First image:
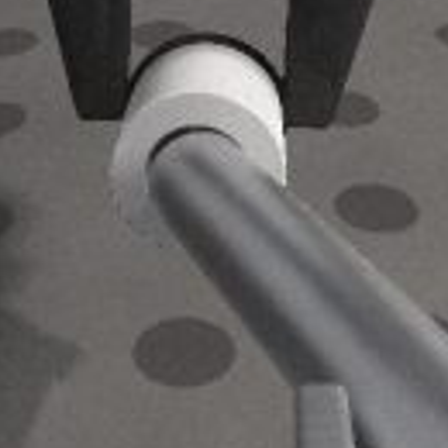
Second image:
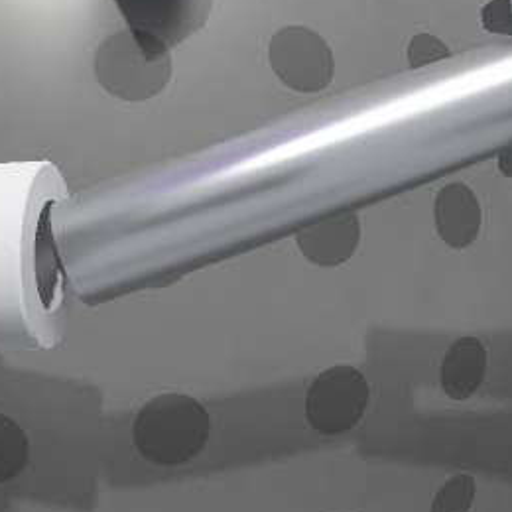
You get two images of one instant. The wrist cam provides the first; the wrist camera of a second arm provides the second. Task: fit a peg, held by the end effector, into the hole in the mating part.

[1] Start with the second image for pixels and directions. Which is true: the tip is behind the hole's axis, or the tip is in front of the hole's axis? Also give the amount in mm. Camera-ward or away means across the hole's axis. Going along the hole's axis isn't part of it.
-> In front, 0.1 mm

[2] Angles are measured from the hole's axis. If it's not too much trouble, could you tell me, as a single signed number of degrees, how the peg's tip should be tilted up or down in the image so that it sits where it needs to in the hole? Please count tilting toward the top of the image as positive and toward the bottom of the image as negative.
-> +20°

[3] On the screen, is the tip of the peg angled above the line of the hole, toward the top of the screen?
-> No

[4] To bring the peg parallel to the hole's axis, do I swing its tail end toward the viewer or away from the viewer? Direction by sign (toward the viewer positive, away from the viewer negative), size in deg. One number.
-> -2

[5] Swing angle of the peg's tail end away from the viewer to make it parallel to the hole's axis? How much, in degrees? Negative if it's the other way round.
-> 2
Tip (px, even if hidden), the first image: (196, 179)
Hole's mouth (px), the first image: (197, 175)
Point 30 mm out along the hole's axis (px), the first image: (186, 256)
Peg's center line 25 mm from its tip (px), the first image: (254, 240)
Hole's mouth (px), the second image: (52, 255)
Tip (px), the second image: (69, 255)
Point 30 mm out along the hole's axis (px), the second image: (268, 255)
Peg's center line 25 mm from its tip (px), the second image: (239, 192)
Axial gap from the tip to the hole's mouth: 2.5 mm
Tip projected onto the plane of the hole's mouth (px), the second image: (52, 255)
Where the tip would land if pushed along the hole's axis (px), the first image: (197, 174)
